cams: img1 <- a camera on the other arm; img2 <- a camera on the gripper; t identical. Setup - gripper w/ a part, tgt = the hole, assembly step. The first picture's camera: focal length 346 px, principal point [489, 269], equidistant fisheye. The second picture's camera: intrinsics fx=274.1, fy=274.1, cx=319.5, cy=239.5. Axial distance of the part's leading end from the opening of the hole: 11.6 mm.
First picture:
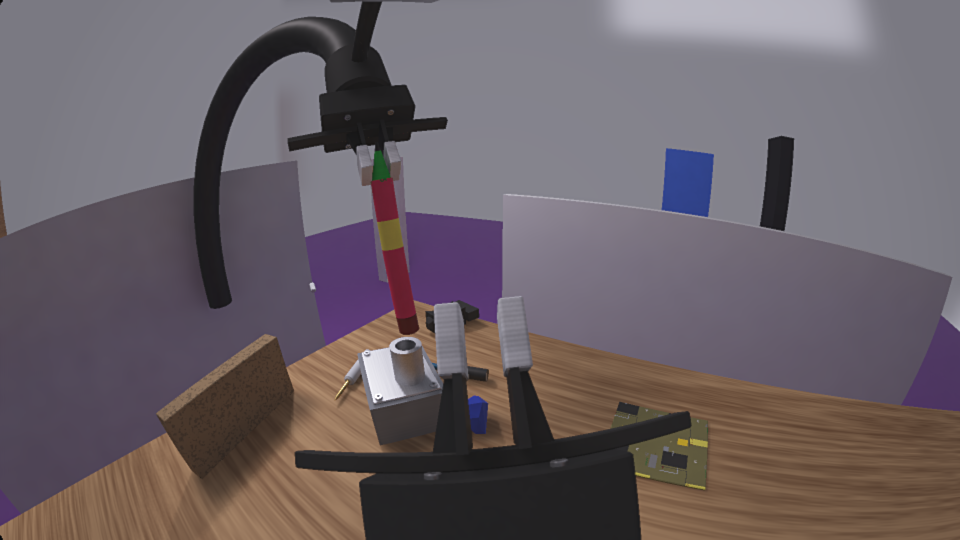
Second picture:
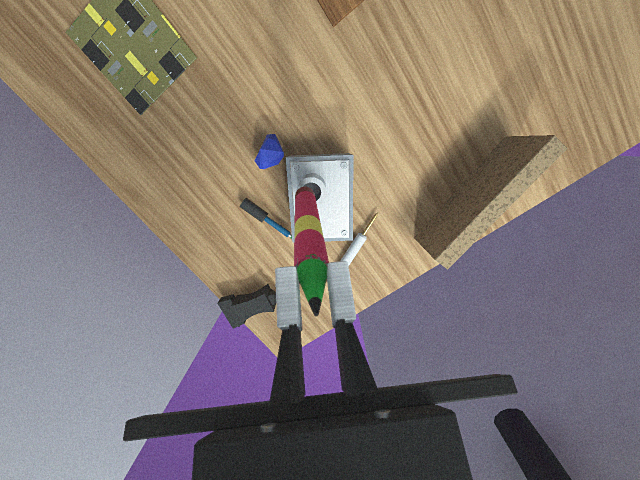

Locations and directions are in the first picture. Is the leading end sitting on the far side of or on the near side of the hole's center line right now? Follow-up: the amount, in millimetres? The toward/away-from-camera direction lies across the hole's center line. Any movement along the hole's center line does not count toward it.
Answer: 1.4 mm to the far side
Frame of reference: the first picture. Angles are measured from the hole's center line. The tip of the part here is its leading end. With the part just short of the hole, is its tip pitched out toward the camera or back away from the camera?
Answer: Out toward the camera
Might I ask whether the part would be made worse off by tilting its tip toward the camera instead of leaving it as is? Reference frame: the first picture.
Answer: Yes
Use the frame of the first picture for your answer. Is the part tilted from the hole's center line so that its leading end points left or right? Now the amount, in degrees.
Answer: 5° right
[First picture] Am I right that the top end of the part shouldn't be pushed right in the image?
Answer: No
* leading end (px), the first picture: [409, 331]
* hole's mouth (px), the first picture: [405, 345]
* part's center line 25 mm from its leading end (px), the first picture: [403, 301]
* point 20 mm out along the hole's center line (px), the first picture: [402, 323]
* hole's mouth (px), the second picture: [311, 192]
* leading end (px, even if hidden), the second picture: [304, 195]
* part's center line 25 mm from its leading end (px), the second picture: [305, 205]
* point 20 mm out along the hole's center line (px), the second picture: [310, 196]
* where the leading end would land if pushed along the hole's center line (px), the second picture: [305, 193]
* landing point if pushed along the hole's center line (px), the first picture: [411, 343]
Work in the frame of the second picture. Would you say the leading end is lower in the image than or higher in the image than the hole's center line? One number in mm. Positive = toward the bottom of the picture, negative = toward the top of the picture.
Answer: 0.8
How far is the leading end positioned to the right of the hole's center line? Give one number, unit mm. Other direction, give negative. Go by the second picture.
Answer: -4.9
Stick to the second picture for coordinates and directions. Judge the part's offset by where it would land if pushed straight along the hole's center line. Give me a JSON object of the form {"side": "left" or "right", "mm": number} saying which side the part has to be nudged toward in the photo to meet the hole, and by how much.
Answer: {"side": "right", "mm": 4.9}
